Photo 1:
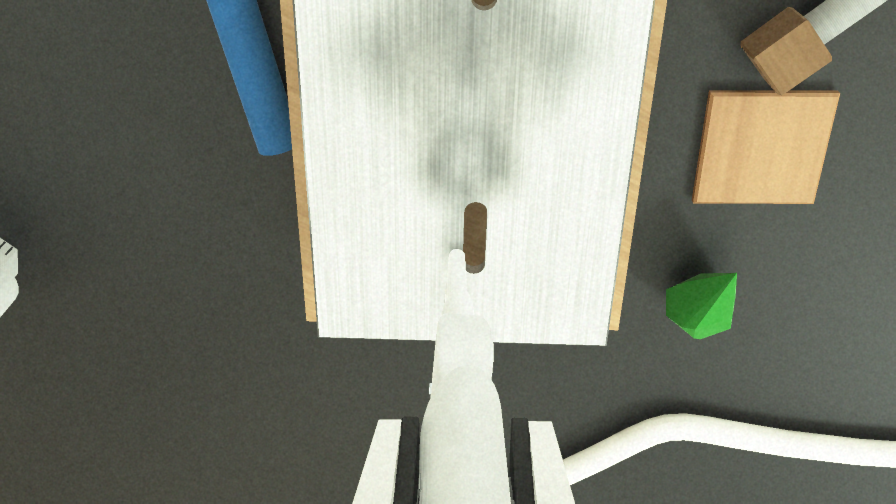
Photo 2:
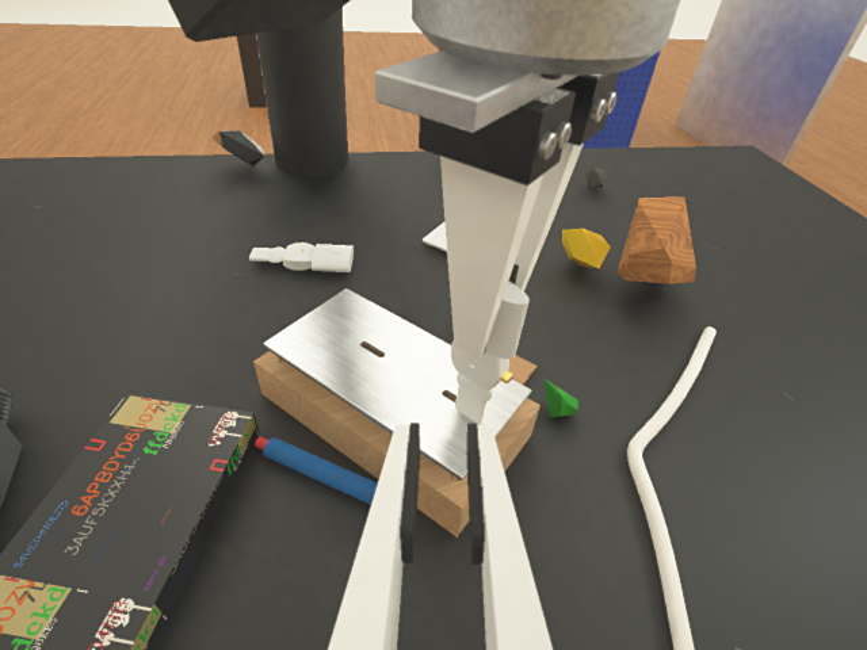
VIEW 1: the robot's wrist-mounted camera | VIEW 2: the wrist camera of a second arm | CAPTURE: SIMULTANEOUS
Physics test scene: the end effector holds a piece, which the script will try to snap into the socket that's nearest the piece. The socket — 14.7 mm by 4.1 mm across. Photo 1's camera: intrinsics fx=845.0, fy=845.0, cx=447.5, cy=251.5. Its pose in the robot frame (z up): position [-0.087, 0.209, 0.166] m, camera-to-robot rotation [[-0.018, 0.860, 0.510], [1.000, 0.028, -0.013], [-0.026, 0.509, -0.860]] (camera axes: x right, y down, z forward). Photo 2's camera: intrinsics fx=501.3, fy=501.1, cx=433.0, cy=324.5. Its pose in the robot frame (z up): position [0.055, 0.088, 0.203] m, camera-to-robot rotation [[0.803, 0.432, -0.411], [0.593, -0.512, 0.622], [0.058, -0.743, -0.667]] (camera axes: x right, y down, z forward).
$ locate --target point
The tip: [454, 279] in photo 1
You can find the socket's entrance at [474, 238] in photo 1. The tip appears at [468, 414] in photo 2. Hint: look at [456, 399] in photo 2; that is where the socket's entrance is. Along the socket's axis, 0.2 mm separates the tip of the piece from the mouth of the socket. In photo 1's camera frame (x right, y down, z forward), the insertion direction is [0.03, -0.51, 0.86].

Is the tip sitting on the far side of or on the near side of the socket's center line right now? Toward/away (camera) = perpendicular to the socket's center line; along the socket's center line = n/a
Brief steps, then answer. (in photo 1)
Photo 1: tip at [454, 279], socket at [474, 238]
Photo 2: tip at [468, 414], socket at [456, 399]
Let g be the gap along the axis, d the offset away from photo 1's camera, and s the offset to the right in photo 1
s ≈ -3.6 mm
In photo 1 it looks 7.3 mm out along the axis: 0.5 g + 0.87 d + 0.02 s = 7.3
In photo 2 it looks -5.3 mm out along the axis: 0.64 g - 0.36 d + 0.68 s = -5.3
Solving: g = 0.2 mm, d = 8.3 mm
=> Far side
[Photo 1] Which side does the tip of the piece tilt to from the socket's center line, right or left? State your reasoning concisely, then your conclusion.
Tip at [454, 279]
50 mm back along its center line: [462, 482]
If it were straight, that would be at [447, 482]
The difference has a component of 15.0 px right
At about 7.57 px/mm, that's 15.0 / 7.57 = 2.0 mm
Its rear end leans asin(2.0 / 50) = 2° that way, so its tip points left
=> Left
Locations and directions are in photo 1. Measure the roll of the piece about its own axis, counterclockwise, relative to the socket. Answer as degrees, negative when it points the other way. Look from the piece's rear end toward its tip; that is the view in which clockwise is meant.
-4
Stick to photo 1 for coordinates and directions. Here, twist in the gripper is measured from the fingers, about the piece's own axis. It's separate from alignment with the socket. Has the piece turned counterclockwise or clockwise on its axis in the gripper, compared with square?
Clockwise
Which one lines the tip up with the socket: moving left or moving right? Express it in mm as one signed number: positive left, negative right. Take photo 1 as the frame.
-3.6
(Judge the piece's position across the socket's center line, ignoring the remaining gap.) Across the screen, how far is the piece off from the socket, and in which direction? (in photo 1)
3.6 mm to the left
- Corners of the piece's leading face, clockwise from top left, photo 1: [449, 249], [464, 249], [458, 307], [444, 306]
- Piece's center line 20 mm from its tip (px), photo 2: [474, 381]
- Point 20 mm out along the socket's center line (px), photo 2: [460, 367]
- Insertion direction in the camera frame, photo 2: [-0.06, 0.74, 0.67]
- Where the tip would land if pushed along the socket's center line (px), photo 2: [468, 414]
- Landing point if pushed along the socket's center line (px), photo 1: [454, 278]
